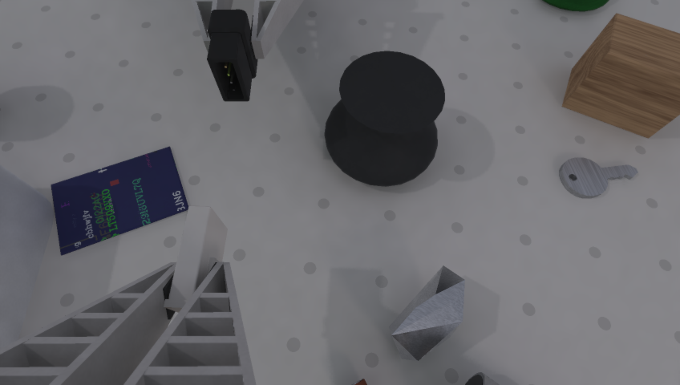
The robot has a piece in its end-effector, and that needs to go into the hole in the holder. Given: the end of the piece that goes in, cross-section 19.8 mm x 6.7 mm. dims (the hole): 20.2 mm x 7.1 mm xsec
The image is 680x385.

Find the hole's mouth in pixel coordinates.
[229, 82]
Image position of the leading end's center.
[209, 217]
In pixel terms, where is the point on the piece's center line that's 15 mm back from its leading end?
[200, 265]
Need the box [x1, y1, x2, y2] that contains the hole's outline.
[212, 62, 244, 99]
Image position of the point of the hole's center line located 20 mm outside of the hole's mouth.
[222, 125]
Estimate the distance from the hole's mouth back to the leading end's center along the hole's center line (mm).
55.3
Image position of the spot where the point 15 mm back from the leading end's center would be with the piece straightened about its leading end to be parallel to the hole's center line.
[202, 264]
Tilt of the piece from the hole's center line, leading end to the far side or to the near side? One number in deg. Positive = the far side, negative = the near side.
-2
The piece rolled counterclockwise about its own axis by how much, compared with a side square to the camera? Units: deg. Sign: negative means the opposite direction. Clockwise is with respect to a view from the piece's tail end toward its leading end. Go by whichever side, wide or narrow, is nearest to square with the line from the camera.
20
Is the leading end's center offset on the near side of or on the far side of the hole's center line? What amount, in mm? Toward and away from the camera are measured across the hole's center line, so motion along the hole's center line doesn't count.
0.7 mm to the near side
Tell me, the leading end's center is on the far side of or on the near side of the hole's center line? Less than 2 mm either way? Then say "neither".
neither
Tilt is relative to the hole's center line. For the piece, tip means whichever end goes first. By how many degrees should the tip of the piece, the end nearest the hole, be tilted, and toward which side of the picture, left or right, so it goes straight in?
2° to the left
